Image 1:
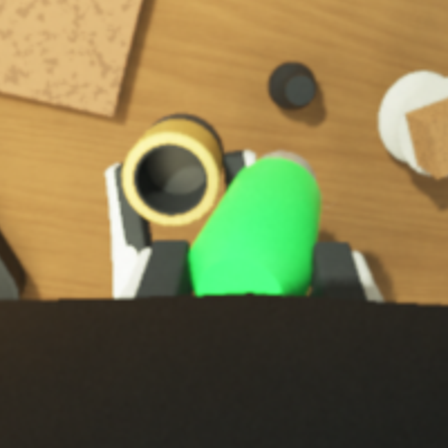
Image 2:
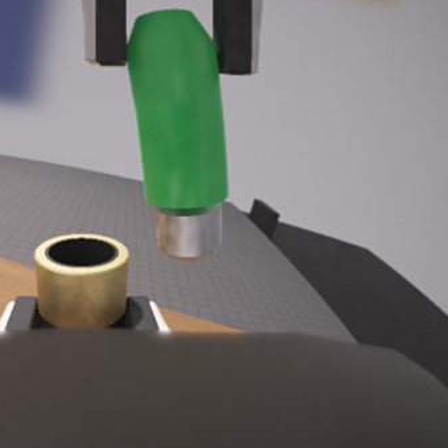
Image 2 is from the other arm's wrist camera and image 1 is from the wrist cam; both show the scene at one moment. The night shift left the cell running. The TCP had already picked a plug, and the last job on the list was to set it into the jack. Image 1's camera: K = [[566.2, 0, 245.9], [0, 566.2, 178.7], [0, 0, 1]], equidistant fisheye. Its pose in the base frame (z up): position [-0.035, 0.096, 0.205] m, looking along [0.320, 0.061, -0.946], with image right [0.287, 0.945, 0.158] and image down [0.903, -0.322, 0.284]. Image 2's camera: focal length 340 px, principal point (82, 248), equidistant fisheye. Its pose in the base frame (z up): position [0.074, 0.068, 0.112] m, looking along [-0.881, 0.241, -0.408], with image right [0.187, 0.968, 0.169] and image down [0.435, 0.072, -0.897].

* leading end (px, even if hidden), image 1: (283, 181)

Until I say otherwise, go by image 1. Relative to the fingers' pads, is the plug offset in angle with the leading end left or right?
right

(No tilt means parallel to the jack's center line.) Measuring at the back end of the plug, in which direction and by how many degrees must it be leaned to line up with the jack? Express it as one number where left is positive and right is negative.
-9°

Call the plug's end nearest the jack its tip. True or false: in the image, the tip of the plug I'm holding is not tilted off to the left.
True
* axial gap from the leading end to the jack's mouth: 1.0 mm
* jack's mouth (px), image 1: (169, 180)
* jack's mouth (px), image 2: (81, 251)
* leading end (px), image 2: (190, 251)

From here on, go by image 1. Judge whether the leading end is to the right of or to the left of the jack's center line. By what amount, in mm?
25.8 mm right

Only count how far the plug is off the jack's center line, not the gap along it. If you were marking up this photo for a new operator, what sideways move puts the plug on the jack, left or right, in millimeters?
Left, 25.8 mm
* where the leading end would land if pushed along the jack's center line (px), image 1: (283, 180)
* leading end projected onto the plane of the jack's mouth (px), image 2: (189, 255)
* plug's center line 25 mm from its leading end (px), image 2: (183, 146)
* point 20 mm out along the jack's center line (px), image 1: (155, 210)
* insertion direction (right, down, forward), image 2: [0.00, 0.91, 0.41]
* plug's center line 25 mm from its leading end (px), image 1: (268, 222)

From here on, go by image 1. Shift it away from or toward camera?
Away

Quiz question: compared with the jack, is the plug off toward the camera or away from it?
Toward it

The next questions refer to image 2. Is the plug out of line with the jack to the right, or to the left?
right

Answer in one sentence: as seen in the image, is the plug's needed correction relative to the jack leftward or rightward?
Its needed correction is leftward.
